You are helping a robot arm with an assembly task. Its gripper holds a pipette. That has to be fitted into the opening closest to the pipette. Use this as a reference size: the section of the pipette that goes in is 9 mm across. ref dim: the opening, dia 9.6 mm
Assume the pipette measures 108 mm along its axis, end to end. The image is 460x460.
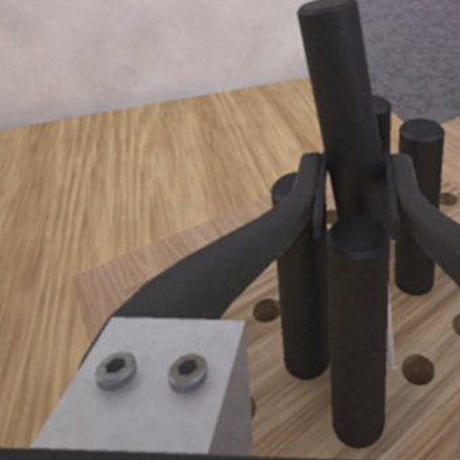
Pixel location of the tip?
[392, 367]
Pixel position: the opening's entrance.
[417, 369]
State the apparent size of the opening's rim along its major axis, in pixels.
35 px
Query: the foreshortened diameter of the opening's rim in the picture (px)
30 px
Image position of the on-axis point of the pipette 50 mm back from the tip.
[365, 221]
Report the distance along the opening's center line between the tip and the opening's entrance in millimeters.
1 mm
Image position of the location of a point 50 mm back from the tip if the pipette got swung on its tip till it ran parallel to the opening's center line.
[397, 226]
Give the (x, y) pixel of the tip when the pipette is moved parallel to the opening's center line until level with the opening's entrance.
[392, 371]
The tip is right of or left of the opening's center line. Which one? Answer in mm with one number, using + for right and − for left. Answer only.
-7
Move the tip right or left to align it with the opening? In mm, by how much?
right, 7 mm
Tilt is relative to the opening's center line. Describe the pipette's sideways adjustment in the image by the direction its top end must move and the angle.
Right, 9°
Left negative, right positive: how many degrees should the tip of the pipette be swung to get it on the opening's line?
-9°
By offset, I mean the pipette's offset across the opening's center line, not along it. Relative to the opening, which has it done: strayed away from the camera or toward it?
toward
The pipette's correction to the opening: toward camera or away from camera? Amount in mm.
Away from camera, 2 mm.
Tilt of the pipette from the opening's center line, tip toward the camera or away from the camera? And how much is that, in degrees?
toward, 2 deg
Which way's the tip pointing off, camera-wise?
Toward the camera.
